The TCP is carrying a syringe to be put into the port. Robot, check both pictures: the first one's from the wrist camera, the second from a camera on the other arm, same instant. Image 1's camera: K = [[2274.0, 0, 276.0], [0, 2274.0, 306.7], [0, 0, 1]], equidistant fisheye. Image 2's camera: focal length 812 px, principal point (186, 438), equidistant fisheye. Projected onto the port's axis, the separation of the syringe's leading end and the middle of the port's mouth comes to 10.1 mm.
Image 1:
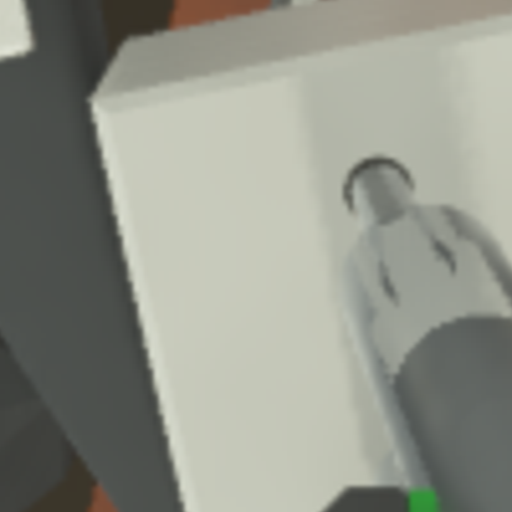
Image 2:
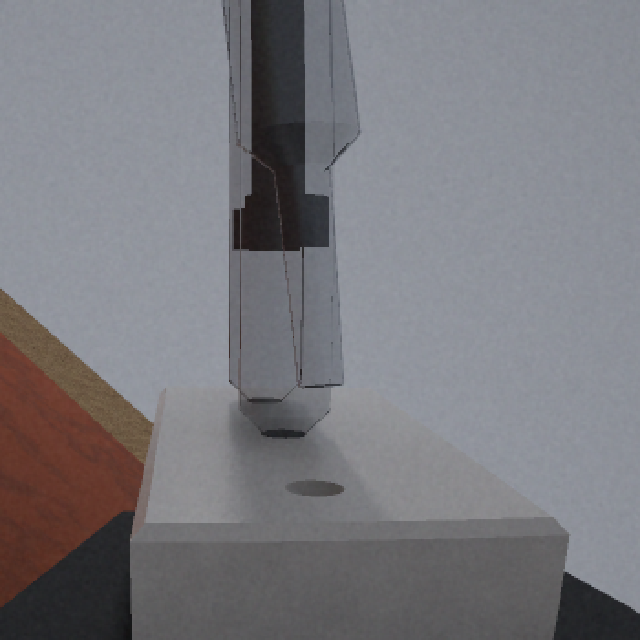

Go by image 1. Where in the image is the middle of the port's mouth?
(379, 191)
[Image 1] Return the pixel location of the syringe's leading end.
(379, 191)
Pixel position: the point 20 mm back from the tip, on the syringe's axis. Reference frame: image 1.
(418, 273)
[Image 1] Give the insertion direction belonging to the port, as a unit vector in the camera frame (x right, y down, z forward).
[0.01, -0.25, 0.97]
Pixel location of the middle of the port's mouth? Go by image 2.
(314, 488)
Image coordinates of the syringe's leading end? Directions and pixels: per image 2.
(321, 386)
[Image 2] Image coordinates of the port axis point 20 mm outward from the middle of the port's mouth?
(320, 275)
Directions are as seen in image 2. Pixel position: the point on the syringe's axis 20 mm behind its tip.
(301, 167)
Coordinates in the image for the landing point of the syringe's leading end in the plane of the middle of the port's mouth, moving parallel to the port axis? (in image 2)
(317, 493)
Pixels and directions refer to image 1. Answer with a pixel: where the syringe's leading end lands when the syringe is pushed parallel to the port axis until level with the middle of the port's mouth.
(375, 166)
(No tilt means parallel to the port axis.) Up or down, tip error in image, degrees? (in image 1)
Up 4.8°
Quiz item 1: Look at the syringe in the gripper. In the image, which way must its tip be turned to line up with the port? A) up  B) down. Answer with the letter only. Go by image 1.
B
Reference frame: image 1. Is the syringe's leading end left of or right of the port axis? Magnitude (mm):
0.3 mm left
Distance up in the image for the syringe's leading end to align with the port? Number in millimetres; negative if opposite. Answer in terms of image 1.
-2.0
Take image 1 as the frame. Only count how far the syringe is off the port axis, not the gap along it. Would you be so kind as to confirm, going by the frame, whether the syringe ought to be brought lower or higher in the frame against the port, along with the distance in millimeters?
Lower, 2.0 mm
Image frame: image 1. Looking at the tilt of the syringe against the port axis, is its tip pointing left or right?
left
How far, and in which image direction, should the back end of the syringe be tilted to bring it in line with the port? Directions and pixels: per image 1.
5.9° to the left
